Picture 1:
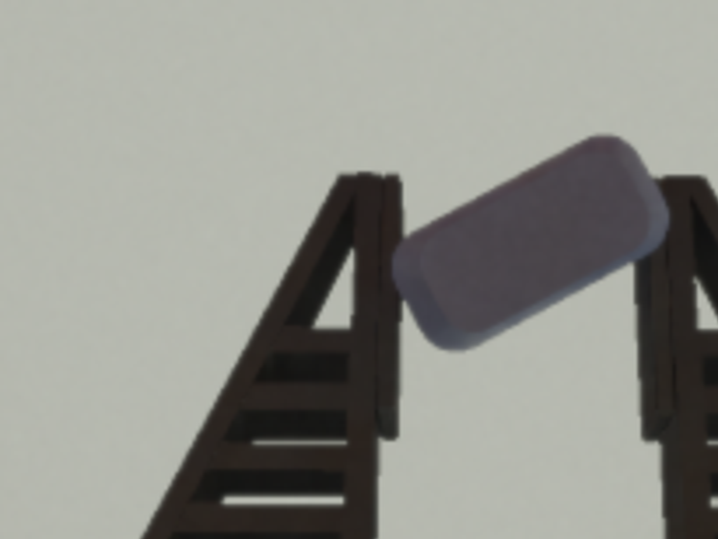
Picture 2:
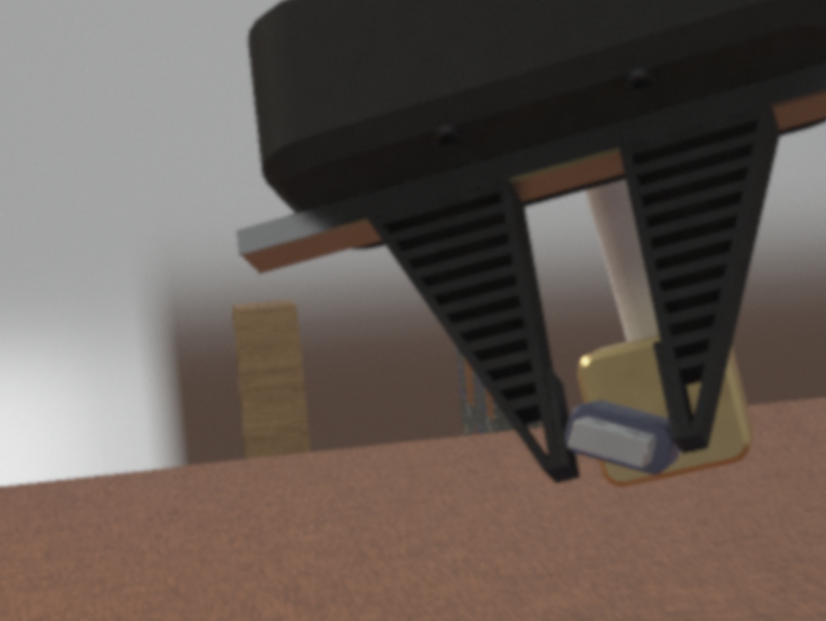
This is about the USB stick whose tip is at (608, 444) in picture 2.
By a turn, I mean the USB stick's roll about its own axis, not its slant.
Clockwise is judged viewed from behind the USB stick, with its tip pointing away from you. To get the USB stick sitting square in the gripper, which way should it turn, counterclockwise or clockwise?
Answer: Clockwise
